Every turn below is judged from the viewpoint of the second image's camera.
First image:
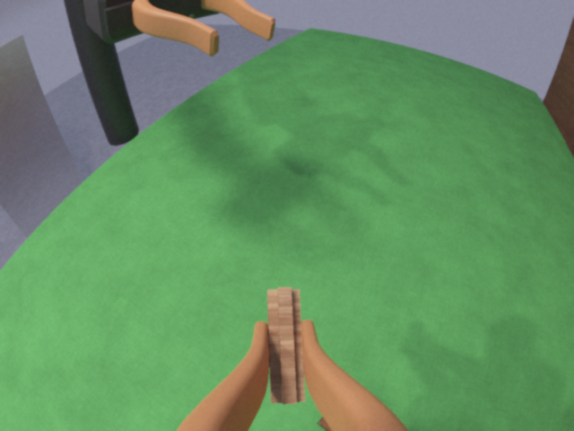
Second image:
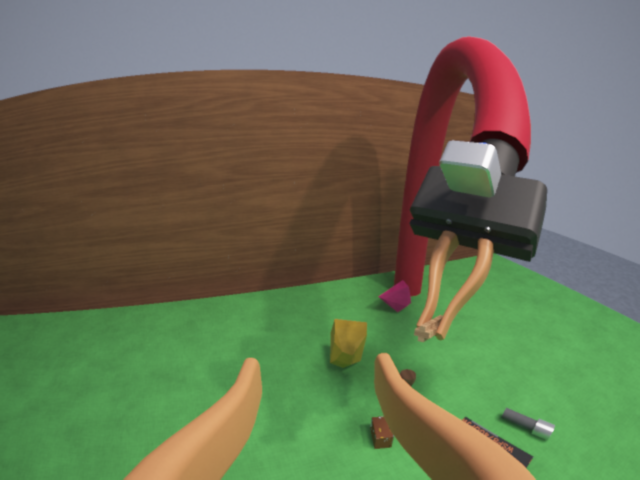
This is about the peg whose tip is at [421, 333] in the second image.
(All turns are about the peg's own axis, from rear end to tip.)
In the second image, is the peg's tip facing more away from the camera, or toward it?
toward

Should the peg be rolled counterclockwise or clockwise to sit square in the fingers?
clockwise
